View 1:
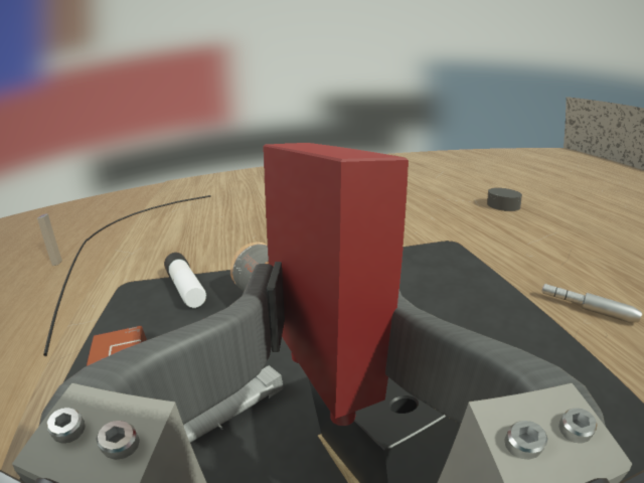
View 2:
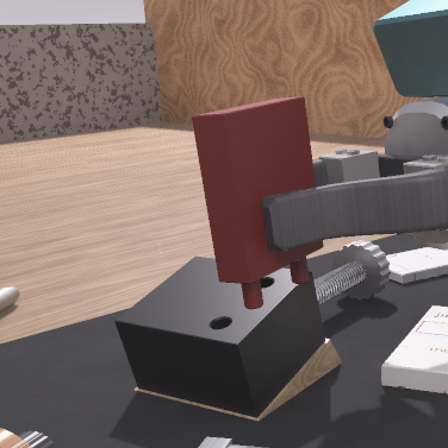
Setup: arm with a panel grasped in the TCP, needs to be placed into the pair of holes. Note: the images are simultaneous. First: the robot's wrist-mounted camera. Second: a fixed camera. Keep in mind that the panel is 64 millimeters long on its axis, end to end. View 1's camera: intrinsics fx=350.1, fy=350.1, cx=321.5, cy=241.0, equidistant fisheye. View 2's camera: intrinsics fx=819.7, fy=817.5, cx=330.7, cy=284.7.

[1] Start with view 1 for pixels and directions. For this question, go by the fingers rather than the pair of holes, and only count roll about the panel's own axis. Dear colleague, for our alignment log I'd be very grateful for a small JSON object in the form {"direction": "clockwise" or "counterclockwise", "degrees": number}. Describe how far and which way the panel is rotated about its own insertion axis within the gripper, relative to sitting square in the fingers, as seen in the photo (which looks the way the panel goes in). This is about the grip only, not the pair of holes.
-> {"direction": "counterclockwise", "degrees": 25}
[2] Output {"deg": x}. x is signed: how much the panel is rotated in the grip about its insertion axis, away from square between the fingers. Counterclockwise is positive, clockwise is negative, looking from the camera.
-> {"deg": 25}
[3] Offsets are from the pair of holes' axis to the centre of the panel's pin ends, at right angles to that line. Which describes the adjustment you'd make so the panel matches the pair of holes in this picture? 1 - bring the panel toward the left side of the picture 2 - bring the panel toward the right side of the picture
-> 2
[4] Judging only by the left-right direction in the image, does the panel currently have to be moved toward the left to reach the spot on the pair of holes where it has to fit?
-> No
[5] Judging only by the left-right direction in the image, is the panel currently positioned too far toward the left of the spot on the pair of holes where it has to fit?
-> Yes
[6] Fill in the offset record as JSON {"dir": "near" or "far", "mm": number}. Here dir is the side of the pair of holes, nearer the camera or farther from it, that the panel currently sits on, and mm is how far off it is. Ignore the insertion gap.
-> {"dir": "near", "mm": 6.0}
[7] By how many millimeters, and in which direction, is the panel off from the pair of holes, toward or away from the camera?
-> 6.0 mm toward the camera
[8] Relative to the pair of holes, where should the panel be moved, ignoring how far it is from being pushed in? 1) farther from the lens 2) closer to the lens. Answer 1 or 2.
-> 1
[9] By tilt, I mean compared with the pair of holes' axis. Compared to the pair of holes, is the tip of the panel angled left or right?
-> Left.
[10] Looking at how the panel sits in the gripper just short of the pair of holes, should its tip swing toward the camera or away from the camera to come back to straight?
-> Its tip should swing 10° toward the camera.
